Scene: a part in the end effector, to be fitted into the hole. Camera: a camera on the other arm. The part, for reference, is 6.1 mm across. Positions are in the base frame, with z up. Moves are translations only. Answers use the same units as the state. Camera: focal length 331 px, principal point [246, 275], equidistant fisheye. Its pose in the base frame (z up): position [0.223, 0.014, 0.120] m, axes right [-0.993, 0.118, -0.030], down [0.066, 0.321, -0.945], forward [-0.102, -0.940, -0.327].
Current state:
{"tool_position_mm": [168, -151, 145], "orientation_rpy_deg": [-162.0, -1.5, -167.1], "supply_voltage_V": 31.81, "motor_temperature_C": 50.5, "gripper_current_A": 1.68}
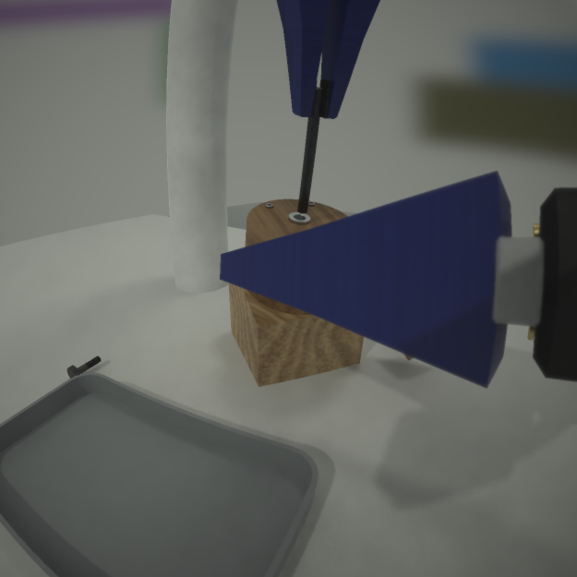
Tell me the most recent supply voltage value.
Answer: 31.81 V
